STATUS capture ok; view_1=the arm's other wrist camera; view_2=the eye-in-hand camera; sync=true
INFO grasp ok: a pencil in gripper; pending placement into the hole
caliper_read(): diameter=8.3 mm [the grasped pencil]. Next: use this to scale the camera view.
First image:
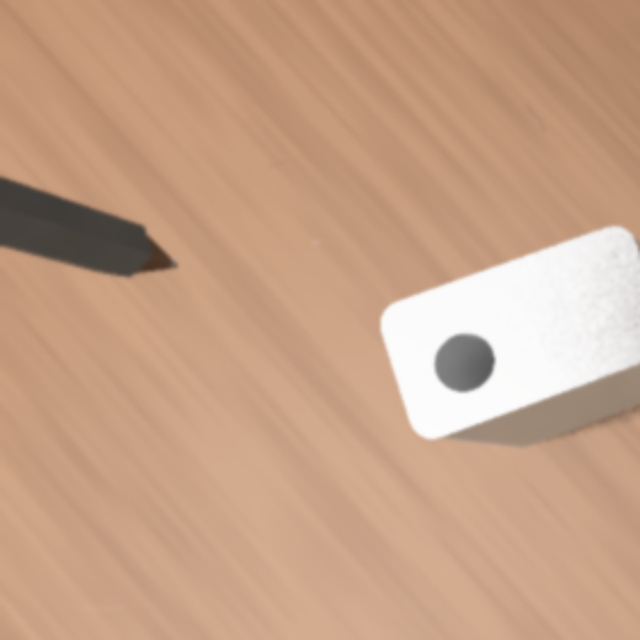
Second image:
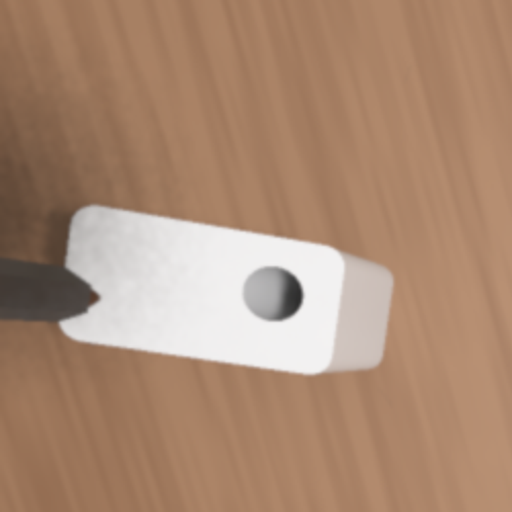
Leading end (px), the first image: (175, 265)
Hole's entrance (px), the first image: (464, 362)
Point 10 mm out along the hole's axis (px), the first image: (445, 356)
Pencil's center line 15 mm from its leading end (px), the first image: (96, 241)
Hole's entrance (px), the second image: (273, 294)
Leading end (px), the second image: (98, 298)
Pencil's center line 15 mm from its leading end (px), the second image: (44, 292)
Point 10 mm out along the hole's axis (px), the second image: (258, 291)
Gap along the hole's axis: 88.2 mm
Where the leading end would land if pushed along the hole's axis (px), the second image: (285, 315)
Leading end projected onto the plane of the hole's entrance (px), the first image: (443, 347)
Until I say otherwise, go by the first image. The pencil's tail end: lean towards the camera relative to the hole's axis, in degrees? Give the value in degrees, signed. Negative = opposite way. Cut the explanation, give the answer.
0
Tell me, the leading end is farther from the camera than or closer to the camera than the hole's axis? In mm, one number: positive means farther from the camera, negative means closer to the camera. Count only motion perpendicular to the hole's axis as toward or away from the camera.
+5.6
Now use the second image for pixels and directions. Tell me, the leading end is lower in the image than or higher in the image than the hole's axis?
Lower
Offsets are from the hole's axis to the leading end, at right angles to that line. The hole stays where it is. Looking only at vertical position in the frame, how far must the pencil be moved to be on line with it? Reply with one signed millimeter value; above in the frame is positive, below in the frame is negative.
+4.9 mm
